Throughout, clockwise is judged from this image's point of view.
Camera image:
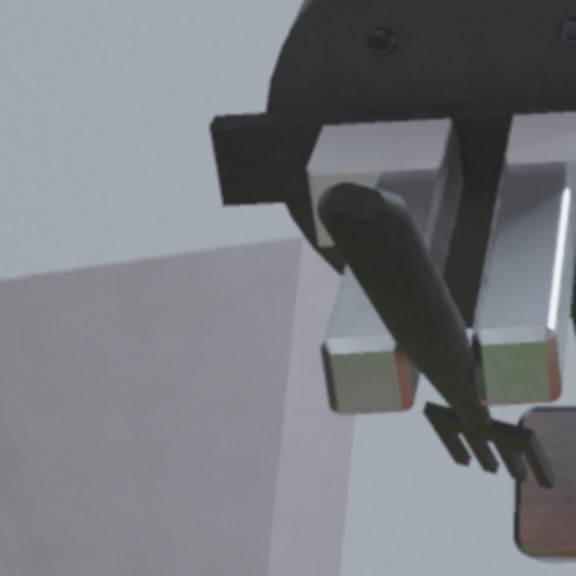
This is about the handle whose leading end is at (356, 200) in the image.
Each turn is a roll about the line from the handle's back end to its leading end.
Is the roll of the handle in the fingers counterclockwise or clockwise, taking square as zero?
Clockwise
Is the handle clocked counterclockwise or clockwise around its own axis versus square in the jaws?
Clockwise
